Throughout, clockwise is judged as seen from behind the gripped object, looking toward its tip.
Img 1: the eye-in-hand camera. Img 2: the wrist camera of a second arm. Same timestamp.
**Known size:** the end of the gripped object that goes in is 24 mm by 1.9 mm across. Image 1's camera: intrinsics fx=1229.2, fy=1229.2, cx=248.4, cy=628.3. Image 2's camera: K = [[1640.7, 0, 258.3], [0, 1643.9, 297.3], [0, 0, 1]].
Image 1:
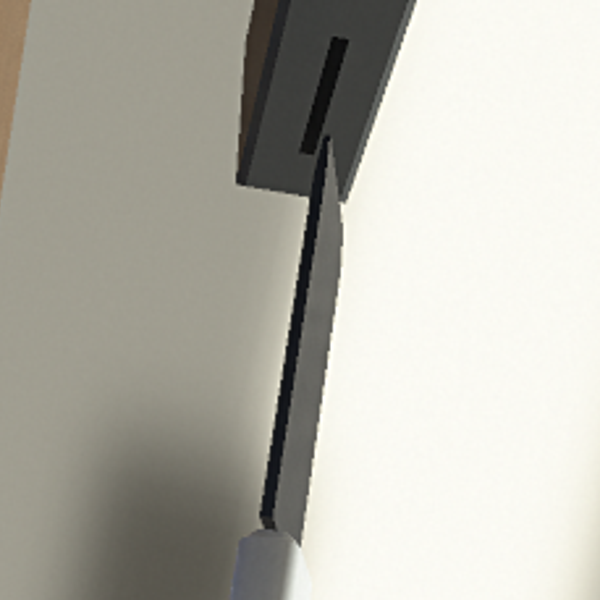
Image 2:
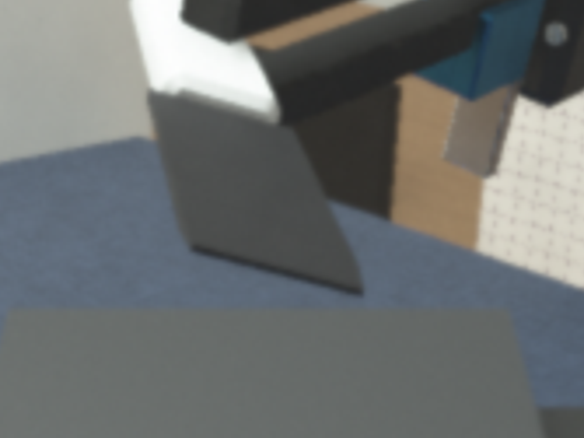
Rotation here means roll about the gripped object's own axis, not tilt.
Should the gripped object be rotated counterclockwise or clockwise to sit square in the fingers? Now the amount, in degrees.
Clockwise, 10 deg
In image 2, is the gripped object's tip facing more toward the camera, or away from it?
Toward
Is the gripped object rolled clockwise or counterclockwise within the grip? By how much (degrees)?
Counterclockwise, 10 deg
